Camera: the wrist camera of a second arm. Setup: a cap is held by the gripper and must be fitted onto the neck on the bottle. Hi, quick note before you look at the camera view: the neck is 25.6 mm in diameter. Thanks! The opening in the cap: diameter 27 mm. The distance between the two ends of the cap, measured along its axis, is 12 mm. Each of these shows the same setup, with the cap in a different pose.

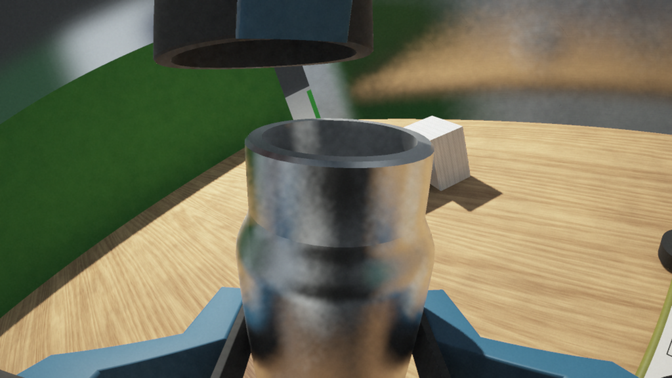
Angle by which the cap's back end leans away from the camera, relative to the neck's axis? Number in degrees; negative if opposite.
+7.8
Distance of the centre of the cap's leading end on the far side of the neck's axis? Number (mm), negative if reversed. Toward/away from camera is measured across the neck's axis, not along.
+6.1
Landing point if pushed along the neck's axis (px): [263, 125]

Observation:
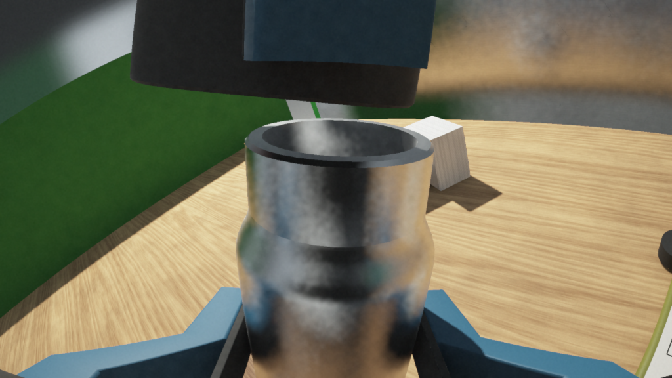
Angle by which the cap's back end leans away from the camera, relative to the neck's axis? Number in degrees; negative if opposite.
+1.4
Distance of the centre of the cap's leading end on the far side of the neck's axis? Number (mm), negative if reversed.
-5.9
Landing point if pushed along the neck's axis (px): [273, 144]

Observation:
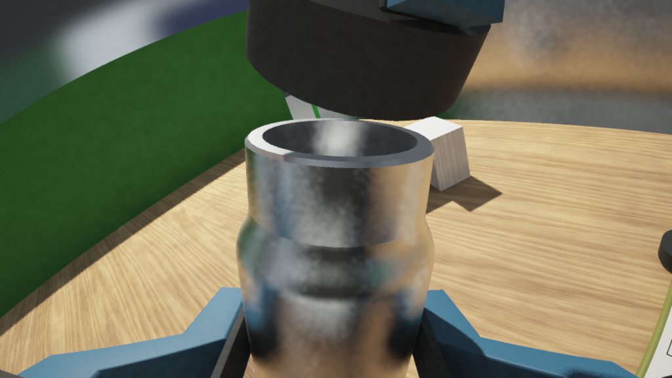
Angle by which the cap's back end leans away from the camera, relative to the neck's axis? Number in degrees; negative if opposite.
-27.1
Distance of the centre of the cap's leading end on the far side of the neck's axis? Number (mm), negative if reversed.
+5.8
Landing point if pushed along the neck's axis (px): [352, 126]

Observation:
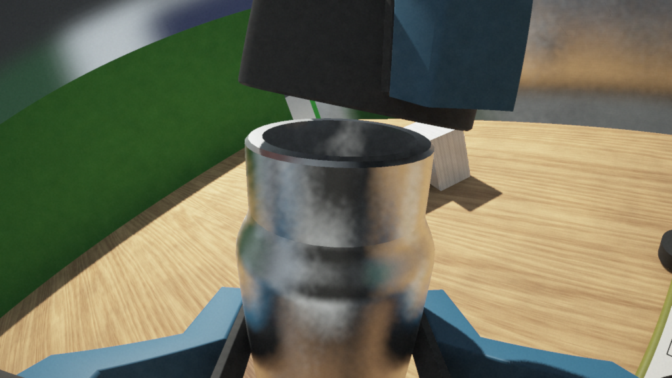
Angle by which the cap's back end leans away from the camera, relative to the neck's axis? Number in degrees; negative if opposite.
+4.2
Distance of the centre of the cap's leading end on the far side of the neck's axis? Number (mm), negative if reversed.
+1.2
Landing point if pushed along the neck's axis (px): [354, 133]

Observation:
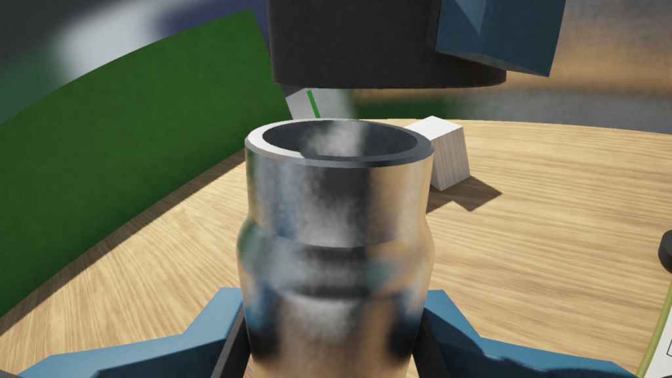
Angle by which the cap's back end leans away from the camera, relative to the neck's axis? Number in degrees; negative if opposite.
-2.4
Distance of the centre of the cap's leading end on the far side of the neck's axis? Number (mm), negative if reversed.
+3.0
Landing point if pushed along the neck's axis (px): [385, 132]

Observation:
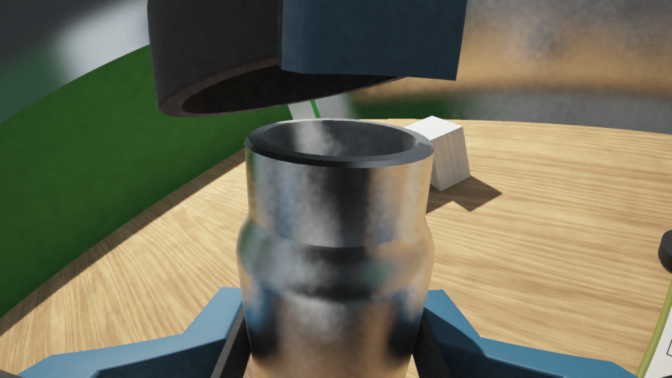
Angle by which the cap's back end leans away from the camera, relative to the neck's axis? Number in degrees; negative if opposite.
+13.3
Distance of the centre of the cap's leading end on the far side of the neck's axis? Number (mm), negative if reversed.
-6.1
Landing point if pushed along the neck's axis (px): [300, 144]

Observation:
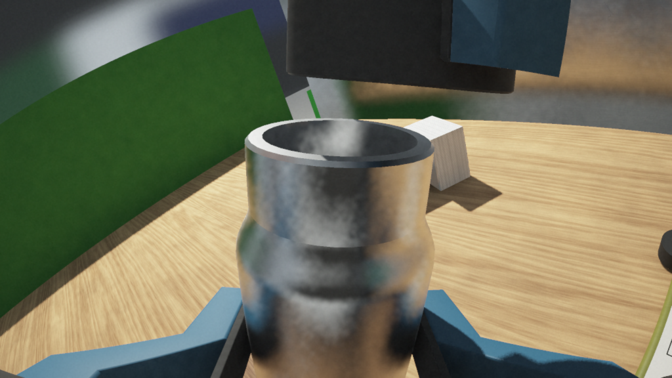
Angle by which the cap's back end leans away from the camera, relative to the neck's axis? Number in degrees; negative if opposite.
0.0
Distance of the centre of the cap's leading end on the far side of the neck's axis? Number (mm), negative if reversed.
+4.0
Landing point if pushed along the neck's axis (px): [396, 132]

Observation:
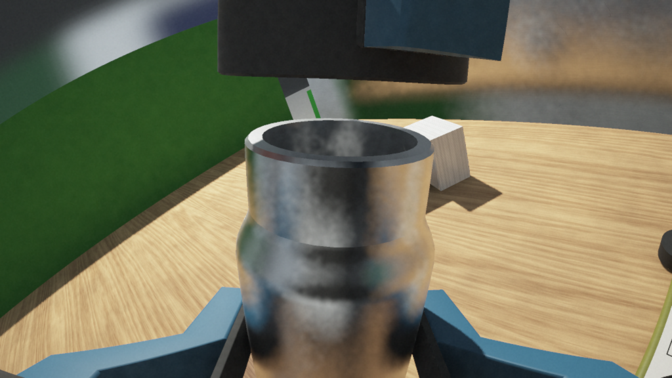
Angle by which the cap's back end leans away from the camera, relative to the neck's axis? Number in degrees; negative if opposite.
0.0
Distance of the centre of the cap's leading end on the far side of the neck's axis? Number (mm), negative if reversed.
0.0
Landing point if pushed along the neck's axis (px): [340, 134]
